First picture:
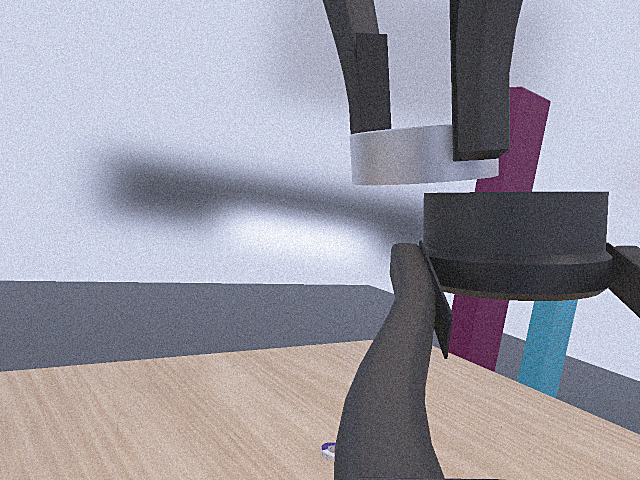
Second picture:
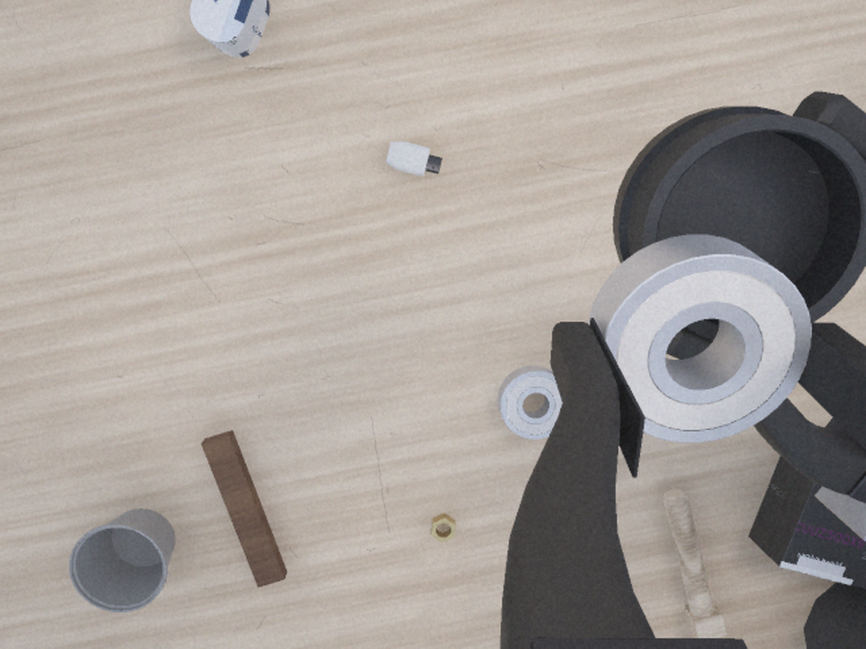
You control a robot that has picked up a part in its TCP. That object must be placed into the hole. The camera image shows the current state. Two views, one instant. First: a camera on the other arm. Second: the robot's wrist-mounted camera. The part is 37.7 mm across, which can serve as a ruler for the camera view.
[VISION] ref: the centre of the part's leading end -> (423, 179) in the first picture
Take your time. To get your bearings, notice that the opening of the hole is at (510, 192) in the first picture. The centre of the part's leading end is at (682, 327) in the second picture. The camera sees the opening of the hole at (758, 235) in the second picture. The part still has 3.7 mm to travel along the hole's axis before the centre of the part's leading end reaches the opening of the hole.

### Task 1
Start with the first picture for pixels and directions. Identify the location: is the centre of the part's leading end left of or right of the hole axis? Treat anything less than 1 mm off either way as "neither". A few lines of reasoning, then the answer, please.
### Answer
Leading end at (423, 179), hole at (510, 192)
Gap along the axis ≈ 3.7 mm
Pushed straight in, it lands at (423, 193)
Its miss has a component of 87.8 px left
Scale that way ≈ 3.96 px/mm
Offset = 87.8 / 3.96 = 22.2 mm
So: Left
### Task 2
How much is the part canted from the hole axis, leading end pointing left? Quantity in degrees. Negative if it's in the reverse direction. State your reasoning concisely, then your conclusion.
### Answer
Leading end at (423, 179)
10 mm back along its center line: (421, 140)
If it were straight, that would be at (423, 140)
The difference has a component of 1.6 px left
At about 3.87 px/mm, that's 1.6 / 3.87 = 0.4 mm
Its tail end leans asin(0.4 / 10) = 2° that way, so its leading end points right
So: -2
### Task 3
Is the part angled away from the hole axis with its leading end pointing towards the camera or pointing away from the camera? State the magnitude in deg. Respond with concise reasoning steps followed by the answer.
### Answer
Leading end at (423, 179)
10 mm back along its center line: (421, 140)
If it were straight, that would be at (423, 140)
The difference has a component of 0.5 px towards the camera
At about 0.52 px/mm, that's 0.5 / 0.52 = 1.0 mm
Its tail end leans asin(1.0 / 10) = 6° that way, so its leading end points away from the camera
So: 6° away
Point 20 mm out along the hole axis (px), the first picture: (513, 113)
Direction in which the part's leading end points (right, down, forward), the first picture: [0.07, 0.98, 0.18]
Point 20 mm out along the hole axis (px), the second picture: (807, 257)
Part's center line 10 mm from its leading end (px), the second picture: (700, 348)
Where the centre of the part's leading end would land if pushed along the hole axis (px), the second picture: (677, 321)
